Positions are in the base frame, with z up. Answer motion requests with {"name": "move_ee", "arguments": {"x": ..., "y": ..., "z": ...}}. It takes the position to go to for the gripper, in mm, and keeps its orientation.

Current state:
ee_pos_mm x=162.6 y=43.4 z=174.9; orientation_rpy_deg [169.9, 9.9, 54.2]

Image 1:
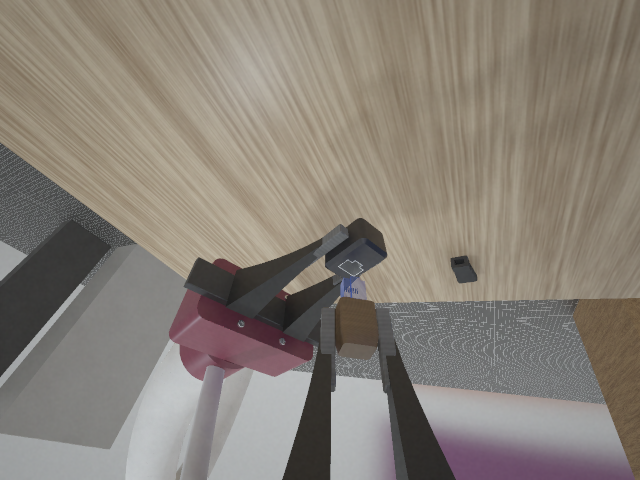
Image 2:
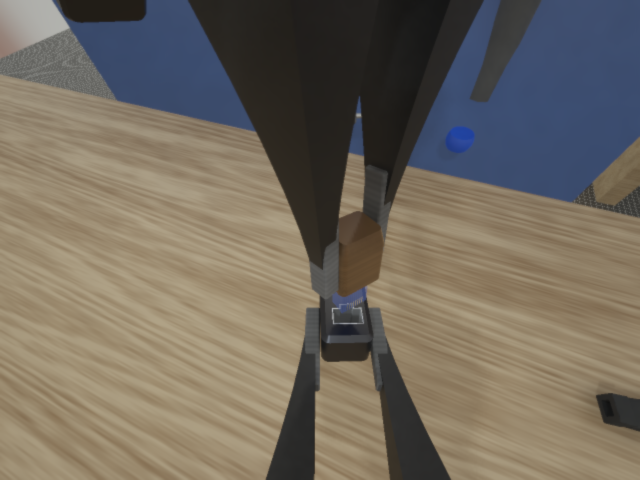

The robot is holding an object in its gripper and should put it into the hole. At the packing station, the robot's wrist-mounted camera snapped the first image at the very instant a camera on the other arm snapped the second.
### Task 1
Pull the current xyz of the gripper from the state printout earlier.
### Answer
x=162.6 y=43.4 z=174.9
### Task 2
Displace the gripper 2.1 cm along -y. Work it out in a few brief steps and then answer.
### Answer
Now at x=162.6 y=43.4 z=174.9
Move by x=0.0 y=-21.0 z=0.0
x: 162.6 + 0.0 = 162.6
y: 43.4 - 21.0 = 22.4
z: 174.9 + 0.0 = 174.9
Final answer: {"name": "move_ee", "arguments": {"x": 162.6, "y": 22.4, "z": 174.9}}
